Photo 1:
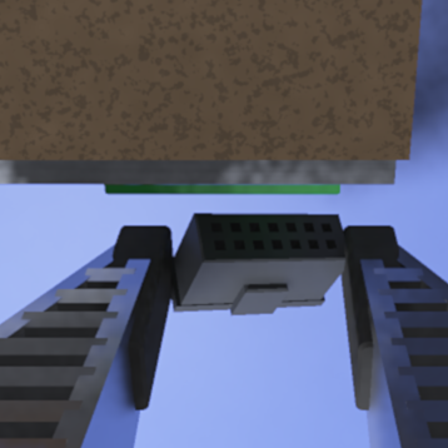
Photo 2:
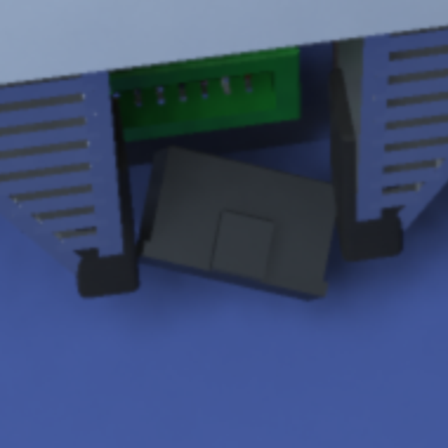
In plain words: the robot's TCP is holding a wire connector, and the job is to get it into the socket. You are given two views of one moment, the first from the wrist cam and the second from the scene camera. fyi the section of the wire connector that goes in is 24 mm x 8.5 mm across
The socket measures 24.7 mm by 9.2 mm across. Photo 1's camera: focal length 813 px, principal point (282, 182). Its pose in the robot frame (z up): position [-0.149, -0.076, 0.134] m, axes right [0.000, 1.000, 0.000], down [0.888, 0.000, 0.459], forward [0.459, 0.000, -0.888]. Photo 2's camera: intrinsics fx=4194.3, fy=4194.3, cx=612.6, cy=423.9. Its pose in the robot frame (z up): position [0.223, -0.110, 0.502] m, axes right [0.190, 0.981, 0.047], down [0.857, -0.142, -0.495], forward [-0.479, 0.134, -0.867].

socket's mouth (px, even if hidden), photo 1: (226, 169)
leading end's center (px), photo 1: (275, 236)
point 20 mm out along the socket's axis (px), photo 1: (230, 284)
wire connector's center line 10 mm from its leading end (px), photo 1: (254, 268)
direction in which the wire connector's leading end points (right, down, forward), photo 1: [0.33, -0.57, -0.75]
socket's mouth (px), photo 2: (184, 101)
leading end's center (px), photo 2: (248, 167)
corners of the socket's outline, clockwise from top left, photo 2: (91, 94), (274, 70), (276, 108), (95, 133)
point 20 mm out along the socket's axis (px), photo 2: (205, 225)
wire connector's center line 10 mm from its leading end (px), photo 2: (234, 240)
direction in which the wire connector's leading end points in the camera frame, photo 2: [0.18, -0.98, 0.10]
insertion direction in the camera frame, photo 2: [-0.19, -0.86, 0.48]
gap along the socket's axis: 11.5 mm
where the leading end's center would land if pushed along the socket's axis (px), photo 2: (235, 97)
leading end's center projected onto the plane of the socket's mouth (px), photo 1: (274, 167)
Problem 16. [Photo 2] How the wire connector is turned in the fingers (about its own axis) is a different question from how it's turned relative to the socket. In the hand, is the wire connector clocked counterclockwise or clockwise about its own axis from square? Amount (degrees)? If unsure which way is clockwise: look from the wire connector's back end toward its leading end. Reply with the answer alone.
13° clockwise
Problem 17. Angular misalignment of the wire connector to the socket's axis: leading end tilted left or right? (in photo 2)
right
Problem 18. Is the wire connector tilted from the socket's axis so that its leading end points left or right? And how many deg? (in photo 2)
21° right
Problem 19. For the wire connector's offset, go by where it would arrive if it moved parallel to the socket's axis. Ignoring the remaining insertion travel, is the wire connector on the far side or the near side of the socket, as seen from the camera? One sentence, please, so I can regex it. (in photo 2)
It is on the far side.
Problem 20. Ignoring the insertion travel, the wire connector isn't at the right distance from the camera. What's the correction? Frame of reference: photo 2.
Bring it closer to the camera.
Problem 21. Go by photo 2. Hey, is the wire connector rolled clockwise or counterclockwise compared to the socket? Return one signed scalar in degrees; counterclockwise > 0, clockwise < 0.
-17
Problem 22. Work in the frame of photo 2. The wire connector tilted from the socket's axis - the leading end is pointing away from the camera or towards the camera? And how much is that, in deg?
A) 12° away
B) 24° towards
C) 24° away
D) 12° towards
B
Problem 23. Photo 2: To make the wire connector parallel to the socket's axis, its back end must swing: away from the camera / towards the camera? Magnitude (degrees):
24° towards
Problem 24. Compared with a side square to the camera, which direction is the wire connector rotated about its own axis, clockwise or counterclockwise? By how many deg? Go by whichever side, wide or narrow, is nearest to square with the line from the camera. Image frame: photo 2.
13° clockwise
